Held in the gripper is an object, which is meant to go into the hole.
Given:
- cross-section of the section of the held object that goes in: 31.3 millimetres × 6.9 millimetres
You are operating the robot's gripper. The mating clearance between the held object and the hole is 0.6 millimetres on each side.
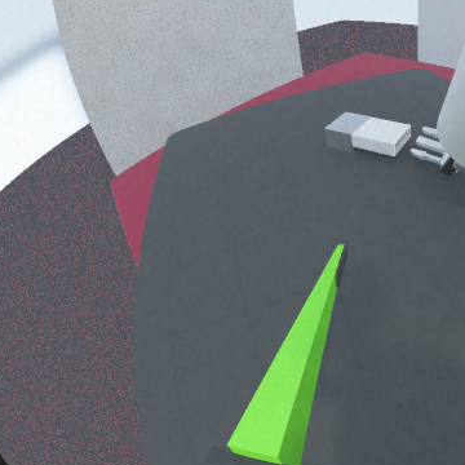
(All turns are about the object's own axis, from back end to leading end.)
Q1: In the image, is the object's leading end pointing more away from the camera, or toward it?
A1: Away
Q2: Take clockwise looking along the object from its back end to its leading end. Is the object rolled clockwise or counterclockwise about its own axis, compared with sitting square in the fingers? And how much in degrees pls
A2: 7° counterclockwise
